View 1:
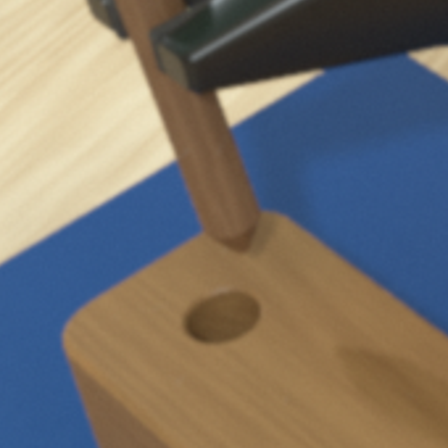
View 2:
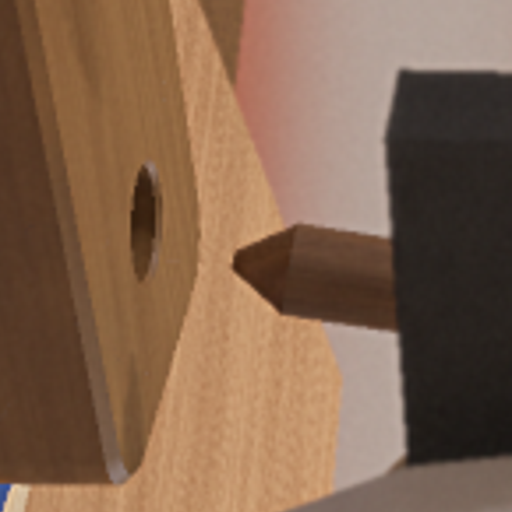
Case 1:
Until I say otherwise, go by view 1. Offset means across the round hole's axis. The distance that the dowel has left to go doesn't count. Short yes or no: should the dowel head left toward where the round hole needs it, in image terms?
Yes
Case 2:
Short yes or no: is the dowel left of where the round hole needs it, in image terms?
No
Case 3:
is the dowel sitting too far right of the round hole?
yes
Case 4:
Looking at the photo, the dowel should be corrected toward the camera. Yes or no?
Yes
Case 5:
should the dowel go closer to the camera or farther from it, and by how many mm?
closer to the camera, 1.6 mm
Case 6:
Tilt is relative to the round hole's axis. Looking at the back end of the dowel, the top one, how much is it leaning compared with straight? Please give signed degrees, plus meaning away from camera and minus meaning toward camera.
+10°
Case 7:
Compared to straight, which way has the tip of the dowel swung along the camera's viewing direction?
Toward the camera
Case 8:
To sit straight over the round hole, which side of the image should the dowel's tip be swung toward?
Left
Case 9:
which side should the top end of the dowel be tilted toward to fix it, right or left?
right
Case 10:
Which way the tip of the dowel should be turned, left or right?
It should be turned to the left.
